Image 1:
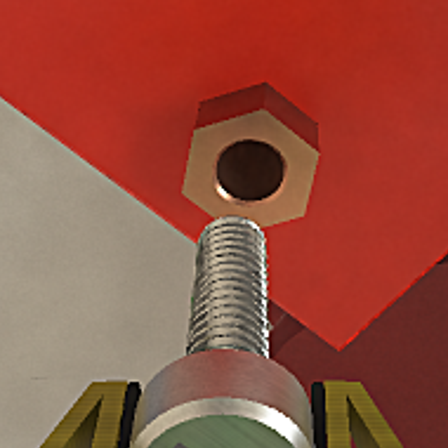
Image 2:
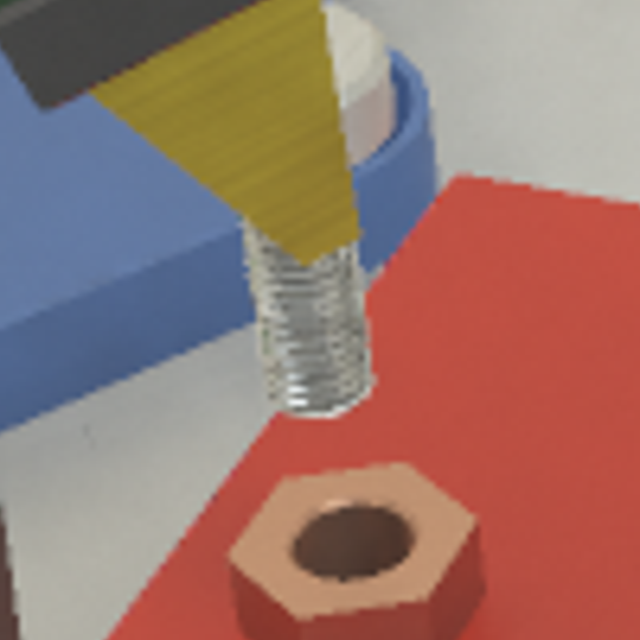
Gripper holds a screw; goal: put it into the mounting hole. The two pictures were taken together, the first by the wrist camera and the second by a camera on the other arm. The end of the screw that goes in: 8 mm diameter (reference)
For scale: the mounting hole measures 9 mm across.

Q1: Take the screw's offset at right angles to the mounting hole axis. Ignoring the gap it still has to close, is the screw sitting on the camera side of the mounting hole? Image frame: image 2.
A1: No

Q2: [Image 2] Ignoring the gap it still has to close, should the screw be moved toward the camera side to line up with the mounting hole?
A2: Yes

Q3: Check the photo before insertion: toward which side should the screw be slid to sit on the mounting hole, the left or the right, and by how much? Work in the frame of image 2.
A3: The right, 1 mm

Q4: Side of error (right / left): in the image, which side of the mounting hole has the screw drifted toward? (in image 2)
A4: Left

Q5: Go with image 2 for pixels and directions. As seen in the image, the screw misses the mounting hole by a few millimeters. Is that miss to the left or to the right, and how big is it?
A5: To the left, 1 mm
